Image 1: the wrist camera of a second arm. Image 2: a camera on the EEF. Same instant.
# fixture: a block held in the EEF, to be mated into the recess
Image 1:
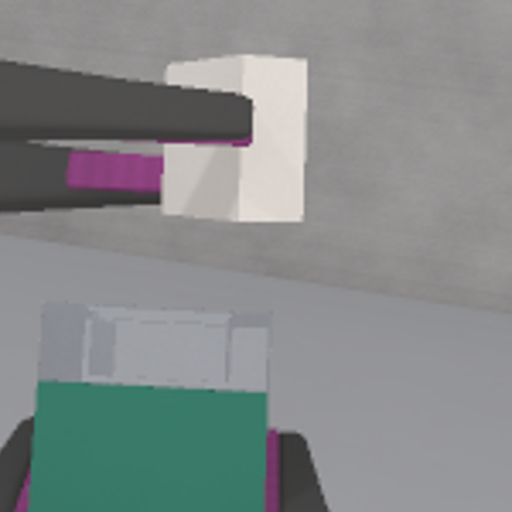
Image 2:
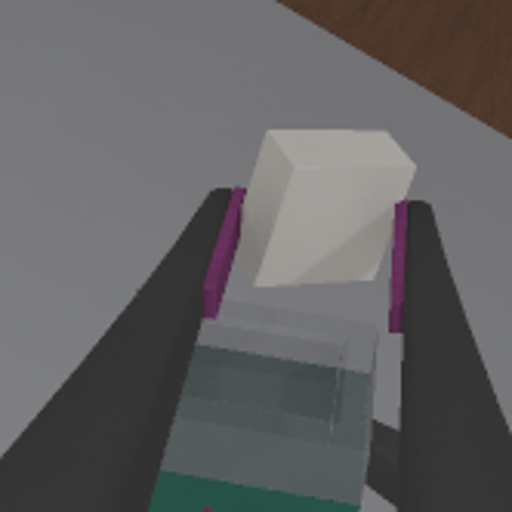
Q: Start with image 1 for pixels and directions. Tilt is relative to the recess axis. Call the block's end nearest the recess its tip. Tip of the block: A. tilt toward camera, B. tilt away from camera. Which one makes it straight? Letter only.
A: A
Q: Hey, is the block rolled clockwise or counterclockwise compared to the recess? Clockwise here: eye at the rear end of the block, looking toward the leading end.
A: Counterclockwise
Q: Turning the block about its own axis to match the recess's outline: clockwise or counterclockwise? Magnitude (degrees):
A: 32.0° clockwise
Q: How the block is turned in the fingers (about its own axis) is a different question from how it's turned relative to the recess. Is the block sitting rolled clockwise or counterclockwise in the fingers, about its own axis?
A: Counterclockwise
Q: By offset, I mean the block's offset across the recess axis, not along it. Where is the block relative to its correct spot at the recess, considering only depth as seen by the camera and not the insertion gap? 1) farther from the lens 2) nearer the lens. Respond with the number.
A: 2
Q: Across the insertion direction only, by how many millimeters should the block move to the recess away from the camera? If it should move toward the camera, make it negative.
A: +6.8 mm
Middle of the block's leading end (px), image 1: (229, 218)
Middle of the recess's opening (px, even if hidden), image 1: (167, 316)
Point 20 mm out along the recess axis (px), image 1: (175, 176)
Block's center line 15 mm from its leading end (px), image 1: (232, 108)
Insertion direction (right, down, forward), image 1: [-0.05, 0.98, -0.17]
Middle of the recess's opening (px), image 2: (244, 360)
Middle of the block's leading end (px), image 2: (302, 262)
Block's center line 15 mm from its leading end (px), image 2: (330, 183)
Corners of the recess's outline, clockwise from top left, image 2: (164, 310), (342, 340), (333, 417), (138, 383)
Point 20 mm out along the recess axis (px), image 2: (258, 249)
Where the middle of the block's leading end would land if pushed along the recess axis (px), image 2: (292, 334)
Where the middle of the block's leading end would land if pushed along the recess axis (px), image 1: (224, 316)
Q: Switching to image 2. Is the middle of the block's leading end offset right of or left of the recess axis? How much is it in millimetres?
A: 6.8 mm right
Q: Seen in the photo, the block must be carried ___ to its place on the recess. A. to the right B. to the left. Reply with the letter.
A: B
